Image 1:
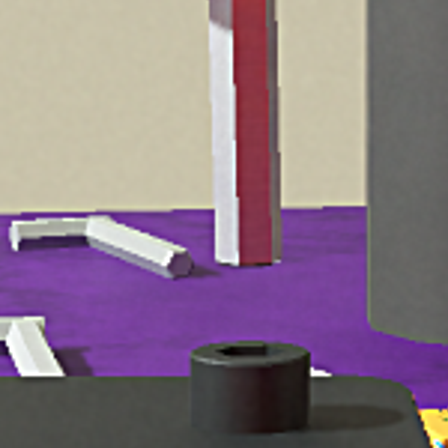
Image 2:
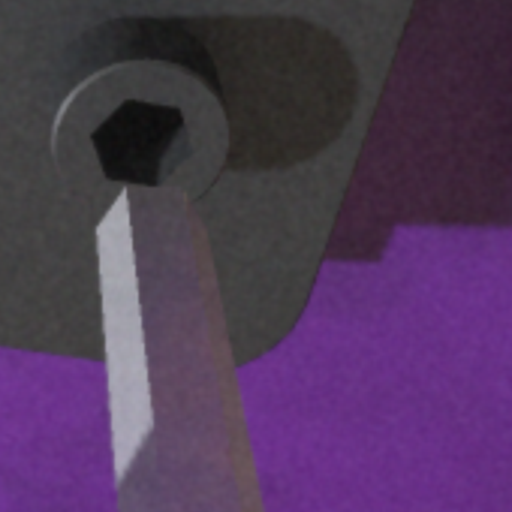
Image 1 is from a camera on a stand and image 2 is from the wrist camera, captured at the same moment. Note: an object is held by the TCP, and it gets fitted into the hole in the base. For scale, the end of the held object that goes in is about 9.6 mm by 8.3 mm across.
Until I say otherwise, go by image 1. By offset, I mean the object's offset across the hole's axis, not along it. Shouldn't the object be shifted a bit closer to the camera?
No
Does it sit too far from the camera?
No.
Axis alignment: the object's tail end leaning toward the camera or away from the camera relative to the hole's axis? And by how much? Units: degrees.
0°
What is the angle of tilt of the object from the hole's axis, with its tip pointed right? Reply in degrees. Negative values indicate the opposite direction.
1
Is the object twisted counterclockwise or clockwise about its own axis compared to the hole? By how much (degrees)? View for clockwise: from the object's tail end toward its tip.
11° counterclockwise
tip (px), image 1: [249, 263]
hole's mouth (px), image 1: [250, 351]
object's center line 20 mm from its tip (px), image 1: [245, 121]
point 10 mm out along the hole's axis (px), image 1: [249, 282]
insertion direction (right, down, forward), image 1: [0.00, 0.97, 0.23]
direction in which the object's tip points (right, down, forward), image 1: [0.02, 0.97, 0.22]
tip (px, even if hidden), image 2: [151, 225]
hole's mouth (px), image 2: [142, 144]
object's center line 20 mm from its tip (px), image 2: [170, 361]
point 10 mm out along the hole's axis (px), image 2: [151, 197]
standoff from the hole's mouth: 13 mm
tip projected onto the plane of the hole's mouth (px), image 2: [138, 154]
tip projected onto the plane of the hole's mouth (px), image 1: [249, 352]
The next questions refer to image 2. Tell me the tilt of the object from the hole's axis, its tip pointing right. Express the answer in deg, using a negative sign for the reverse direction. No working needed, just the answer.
1
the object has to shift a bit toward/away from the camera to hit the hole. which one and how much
toward, 1 mm
